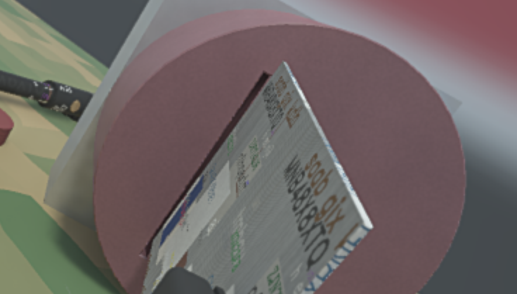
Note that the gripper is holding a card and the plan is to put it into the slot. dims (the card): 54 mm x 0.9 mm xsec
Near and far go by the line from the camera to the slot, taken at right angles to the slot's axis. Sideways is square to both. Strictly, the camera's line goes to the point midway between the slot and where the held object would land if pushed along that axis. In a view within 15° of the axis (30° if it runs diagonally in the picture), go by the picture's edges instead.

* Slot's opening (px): (202, 170)
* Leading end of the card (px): (215, 157)
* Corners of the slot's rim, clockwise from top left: (262, 75), (268, 78), (147, 256), (142, 253)
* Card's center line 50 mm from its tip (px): (212, 255)
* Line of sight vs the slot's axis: 21°
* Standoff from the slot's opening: 3.5 mm
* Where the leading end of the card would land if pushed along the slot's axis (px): (212, 153)
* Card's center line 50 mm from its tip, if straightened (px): (270, 254)
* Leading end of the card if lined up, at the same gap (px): (204, 175)
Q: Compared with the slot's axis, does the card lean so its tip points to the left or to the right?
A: Right
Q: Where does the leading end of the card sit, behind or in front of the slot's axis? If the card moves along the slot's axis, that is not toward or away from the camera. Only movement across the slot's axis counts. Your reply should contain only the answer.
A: In front
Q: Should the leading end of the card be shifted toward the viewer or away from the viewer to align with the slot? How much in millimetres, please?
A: Away, 2.8 mm
